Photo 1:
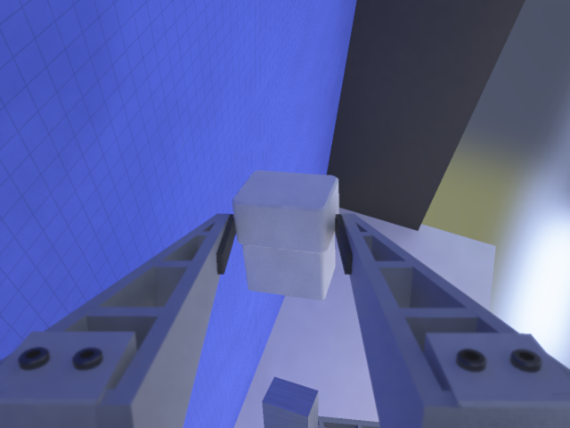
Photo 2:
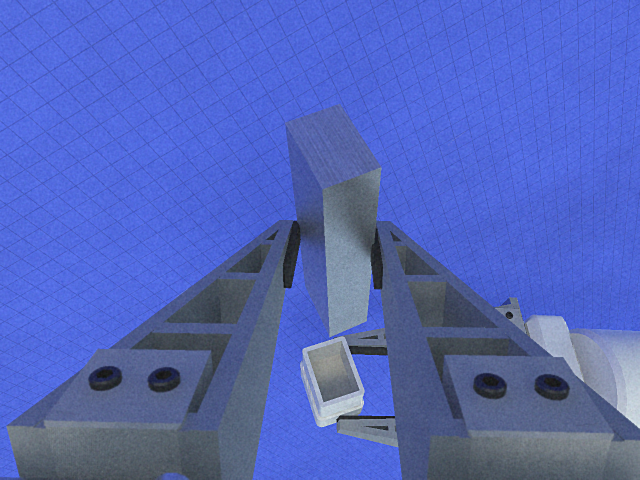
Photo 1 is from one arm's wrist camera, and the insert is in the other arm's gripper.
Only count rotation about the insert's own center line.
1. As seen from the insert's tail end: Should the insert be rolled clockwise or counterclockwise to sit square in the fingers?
clockwise

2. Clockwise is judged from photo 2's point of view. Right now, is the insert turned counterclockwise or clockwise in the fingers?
counterclockwise

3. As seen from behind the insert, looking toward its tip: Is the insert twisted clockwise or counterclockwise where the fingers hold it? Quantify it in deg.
counterclockwise, 25.5°
